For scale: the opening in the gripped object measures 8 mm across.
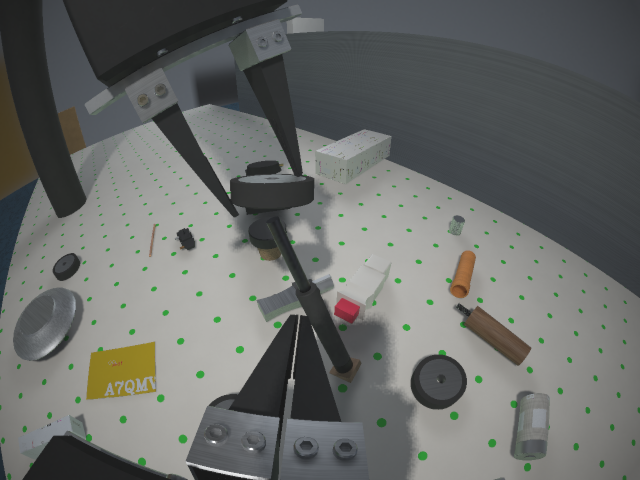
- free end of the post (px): (272, 219)
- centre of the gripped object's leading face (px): (272, 200)
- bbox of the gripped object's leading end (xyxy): [230, 192, 313, 209]
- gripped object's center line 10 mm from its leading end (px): (272, 181)
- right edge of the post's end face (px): (278, 216)
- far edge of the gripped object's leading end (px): (268, 193)
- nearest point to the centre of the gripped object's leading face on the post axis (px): (265, 204)
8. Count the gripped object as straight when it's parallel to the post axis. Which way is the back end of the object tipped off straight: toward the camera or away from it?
The back end is tipped away from the camera.
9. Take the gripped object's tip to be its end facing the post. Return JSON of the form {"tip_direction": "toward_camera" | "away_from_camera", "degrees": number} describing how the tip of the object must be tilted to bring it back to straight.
{"tip_direction": "away_from_camera", "degrees": 2}
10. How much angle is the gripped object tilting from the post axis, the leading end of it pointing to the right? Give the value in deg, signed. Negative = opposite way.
-23
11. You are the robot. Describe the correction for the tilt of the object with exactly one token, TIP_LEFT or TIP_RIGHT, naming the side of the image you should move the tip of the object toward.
TIP_RIGHT
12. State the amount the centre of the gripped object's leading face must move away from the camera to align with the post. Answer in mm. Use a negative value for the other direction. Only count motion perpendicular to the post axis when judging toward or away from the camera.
-2
